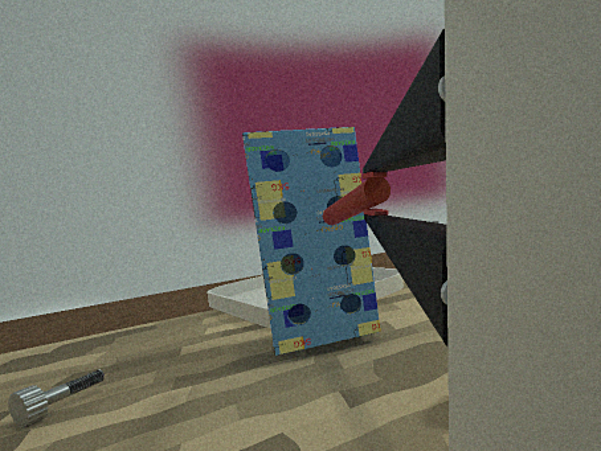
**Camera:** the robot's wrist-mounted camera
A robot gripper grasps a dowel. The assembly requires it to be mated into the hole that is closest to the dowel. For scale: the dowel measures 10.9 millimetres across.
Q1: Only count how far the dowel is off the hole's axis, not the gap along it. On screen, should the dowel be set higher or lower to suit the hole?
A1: higher
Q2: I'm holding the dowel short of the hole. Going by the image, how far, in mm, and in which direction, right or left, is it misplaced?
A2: 5.4 mm, left
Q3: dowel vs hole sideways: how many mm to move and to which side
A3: 5.4 mm, right
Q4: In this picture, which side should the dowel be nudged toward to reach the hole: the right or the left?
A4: It should be nudged toward the right.
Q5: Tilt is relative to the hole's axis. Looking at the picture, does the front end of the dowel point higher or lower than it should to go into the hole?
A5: lower
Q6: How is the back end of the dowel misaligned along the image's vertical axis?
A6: Tilted up
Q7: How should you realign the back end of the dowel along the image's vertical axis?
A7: Tilt it down
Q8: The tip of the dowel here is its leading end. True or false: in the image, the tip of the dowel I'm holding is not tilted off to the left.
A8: False
